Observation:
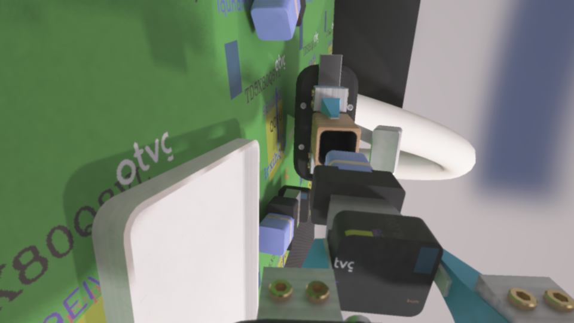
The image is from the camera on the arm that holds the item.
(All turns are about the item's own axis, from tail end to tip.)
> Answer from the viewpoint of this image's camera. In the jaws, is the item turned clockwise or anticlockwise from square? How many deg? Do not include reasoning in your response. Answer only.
3.6° clockwise
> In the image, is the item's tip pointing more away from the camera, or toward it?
away
